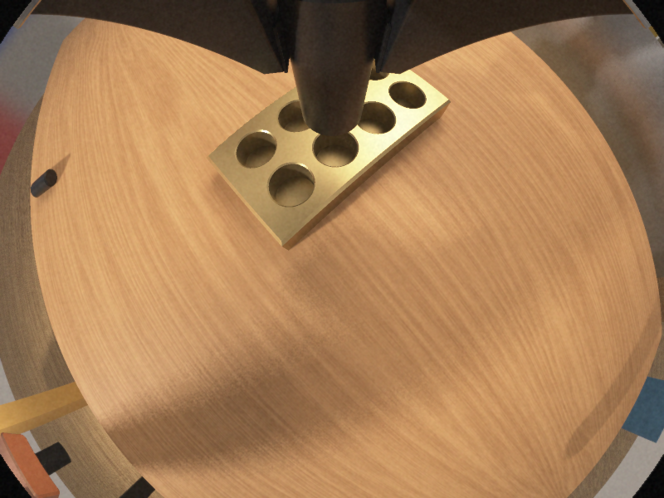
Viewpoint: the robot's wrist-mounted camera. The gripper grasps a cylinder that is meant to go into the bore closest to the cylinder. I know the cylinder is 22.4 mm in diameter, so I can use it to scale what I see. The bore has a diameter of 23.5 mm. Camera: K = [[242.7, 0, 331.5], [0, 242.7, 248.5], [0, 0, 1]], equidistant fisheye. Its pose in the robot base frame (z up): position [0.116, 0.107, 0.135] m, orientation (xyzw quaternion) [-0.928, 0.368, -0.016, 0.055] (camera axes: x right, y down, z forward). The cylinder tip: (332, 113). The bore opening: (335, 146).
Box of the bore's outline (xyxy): [313, 129, 357, 165]
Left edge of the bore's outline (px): (313, 146)
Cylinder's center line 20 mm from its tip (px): (332, 81)
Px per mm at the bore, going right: 1.9
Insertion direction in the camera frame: [0.01, 0.11, 0.99]
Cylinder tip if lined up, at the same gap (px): (335, 101)
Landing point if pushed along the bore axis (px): (332, 157)
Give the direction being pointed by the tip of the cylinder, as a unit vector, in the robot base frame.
[0.07, 0.09, -0.99]
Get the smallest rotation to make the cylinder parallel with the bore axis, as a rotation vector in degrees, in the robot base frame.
[-5, 4, 0]
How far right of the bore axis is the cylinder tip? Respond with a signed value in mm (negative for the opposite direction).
-1
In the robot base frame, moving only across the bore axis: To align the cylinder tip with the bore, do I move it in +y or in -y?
+y
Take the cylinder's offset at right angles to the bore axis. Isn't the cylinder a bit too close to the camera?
Yes
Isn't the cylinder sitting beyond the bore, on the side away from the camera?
No
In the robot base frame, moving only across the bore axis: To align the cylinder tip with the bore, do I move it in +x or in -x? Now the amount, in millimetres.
6 mm +x
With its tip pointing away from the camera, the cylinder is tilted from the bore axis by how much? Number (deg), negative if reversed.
7
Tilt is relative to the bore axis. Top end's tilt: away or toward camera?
toward
